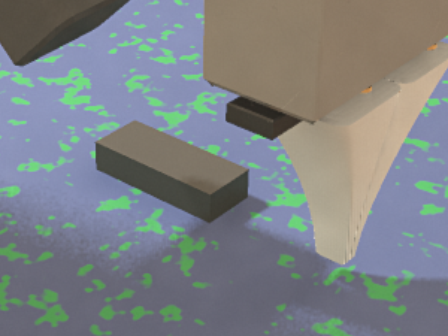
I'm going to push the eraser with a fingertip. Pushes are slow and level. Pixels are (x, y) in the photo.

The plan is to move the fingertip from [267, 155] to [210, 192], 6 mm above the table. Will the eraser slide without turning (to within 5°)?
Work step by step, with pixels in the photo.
In the photo, it goes mostly left.
The center of mass is at [170, 169].
The push's line passes below the center of mass.
Pushing left, below the center of mass, turns it clockwise.
Answer: No.
